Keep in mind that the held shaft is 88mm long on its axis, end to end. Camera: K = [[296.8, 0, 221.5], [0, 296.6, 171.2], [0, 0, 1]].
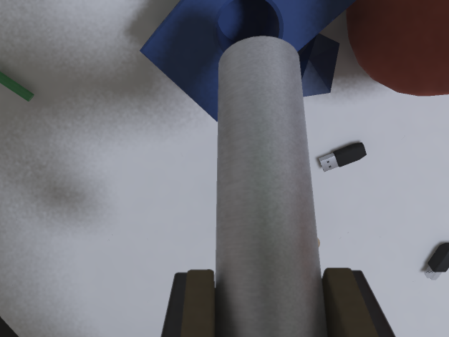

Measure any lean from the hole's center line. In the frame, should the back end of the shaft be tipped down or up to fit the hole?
up
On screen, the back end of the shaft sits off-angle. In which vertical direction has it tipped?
Down
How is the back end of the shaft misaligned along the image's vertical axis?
Tilted down
